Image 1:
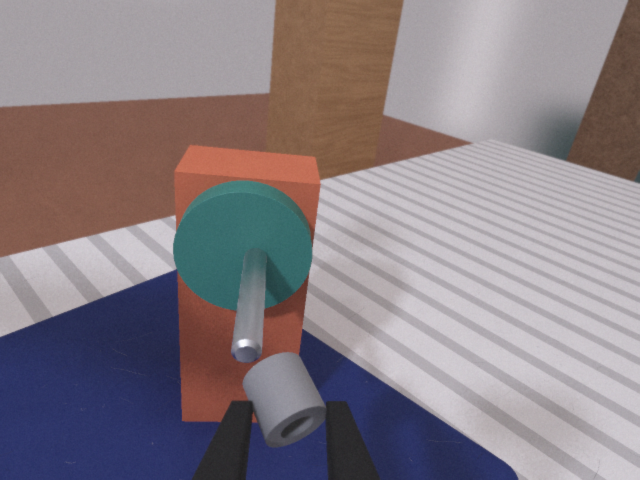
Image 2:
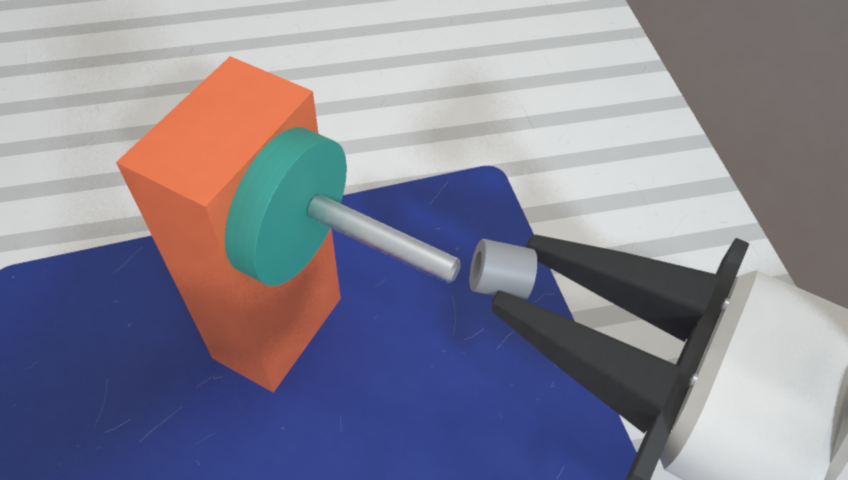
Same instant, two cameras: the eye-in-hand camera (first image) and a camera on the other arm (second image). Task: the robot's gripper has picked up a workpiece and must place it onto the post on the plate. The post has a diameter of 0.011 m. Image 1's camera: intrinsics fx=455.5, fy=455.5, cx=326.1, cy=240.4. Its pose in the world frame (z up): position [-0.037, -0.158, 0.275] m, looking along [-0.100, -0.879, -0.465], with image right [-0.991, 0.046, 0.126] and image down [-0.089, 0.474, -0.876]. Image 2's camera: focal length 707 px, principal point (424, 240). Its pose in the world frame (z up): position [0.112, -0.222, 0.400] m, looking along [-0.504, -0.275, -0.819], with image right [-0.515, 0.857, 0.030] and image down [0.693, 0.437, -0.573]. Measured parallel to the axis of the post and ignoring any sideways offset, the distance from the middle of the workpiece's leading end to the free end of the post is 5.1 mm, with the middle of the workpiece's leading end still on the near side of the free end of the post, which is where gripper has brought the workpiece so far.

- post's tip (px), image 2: (456, 272)

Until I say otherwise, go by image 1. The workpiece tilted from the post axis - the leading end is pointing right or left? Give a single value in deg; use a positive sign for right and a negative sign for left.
-24

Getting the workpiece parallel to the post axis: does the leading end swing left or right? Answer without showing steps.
right
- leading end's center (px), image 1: (272, 372)

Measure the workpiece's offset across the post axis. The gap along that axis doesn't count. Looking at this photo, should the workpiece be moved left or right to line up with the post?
It should be moved left.
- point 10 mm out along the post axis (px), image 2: (478, 283)
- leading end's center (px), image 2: (477, 265)
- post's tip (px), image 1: (246, 354)
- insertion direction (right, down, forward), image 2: [-0.88, -0.41, 0.25]

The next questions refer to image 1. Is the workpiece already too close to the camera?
No

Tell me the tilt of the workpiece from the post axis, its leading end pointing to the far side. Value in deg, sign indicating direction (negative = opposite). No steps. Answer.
-14
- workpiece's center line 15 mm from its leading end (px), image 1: (289, 409)
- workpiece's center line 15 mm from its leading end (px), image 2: (511, 271)
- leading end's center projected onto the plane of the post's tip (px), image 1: (272, 361)
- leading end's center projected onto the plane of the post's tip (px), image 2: (466, 259)
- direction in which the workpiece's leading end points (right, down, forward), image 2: [-0.97, -0.20, -0.16]
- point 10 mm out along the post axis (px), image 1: (244, 375)

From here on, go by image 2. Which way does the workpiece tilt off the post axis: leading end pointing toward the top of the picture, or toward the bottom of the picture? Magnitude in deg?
14° down

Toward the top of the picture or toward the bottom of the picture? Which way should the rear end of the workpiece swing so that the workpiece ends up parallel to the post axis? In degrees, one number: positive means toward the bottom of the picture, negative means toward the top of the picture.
14

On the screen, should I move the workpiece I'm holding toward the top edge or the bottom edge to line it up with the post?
bottom

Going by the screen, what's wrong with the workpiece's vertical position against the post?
It's high
